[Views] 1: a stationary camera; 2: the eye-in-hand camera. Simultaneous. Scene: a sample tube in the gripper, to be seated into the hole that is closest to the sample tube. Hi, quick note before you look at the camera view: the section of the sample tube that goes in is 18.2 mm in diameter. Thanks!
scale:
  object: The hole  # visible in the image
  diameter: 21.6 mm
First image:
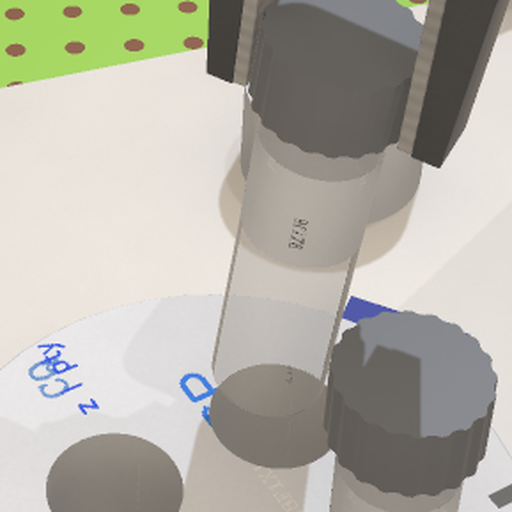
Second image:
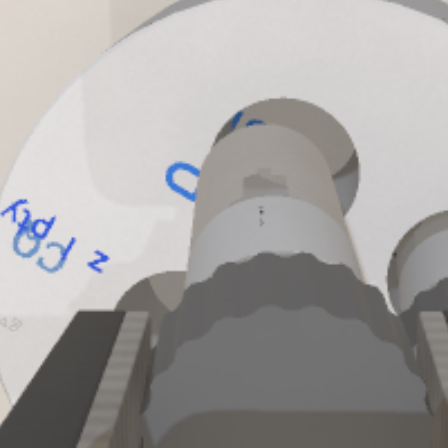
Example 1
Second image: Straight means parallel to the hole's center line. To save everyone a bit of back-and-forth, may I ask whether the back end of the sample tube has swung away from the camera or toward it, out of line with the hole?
Toward
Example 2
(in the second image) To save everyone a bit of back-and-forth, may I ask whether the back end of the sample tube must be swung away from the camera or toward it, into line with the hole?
Away
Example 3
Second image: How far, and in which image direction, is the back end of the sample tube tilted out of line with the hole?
6° to the right
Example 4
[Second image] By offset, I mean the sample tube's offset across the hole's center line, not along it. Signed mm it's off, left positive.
1.9 mm
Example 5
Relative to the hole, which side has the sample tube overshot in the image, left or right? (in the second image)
Left
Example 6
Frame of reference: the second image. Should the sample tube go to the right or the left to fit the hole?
It should go to the right.
